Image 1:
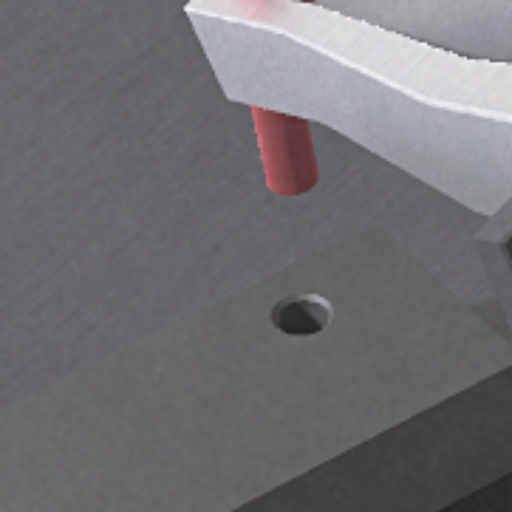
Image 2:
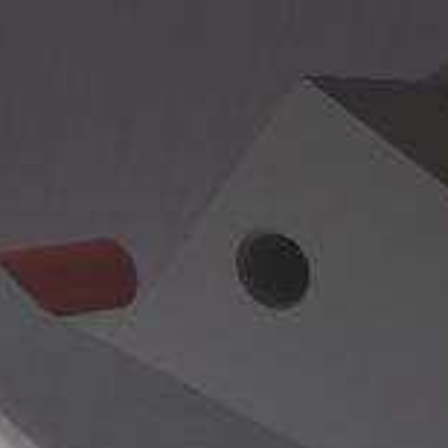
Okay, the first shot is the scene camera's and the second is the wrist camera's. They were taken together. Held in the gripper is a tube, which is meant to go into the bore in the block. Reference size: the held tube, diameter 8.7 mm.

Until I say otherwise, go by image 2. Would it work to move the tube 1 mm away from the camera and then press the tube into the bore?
Not yet. Tilt the tube's tail end 4 degrees up in the image and 3 degrees toward the camera, pivoting on its tip. Then make that move, and guide it straight in.
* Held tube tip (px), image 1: [293, 177]
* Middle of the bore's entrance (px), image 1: [302, 314]
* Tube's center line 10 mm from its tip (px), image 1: [283, 133]
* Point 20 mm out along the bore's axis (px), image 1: [291, 224]
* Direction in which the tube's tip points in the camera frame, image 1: [0.08, 0.62, 0.78]
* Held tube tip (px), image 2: [109, 273]
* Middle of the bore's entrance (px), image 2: [272, 268]
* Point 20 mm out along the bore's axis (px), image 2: [162, 272]
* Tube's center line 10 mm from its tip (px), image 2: [45, 282]
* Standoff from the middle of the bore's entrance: 30 mm
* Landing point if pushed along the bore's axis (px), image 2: [280, 266]
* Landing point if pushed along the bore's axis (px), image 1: [309, 314]

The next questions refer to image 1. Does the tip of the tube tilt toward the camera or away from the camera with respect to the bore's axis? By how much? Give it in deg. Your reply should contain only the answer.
Away, 4 degrees

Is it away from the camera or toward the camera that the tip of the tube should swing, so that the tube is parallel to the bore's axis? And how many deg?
Toward, 4 degrees
